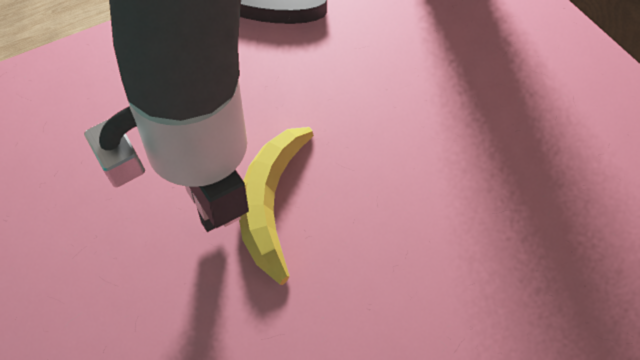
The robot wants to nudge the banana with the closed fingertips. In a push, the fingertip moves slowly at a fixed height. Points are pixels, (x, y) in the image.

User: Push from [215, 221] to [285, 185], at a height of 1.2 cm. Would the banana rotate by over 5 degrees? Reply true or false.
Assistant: true
